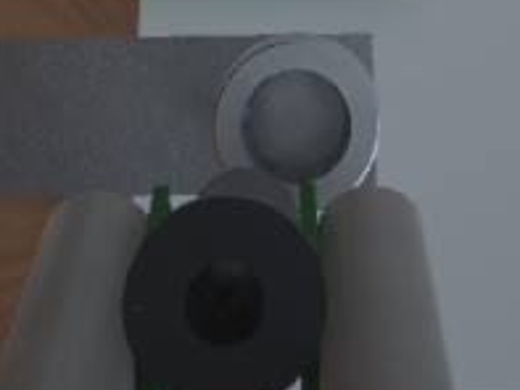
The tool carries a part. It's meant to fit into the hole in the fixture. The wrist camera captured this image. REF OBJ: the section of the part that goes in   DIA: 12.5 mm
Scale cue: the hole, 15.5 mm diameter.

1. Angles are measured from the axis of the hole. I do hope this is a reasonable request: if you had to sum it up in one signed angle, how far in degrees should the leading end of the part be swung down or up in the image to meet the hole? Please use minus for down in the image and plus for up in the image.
-2.6°
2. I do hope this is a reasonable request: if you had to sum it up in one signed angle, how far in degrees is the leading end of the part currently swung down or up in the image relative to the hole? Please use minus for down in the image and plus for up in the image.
+2.6°
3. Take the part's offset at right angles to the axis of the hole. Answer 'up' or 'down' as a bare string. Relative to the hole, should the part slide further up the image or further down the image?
up
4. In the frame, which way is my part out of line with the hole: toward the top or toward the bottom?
bottom
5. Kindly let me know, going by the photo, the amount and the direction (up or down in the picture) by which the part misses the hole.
Down, 9 mm
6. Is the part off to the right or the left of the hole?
It's off to the left.
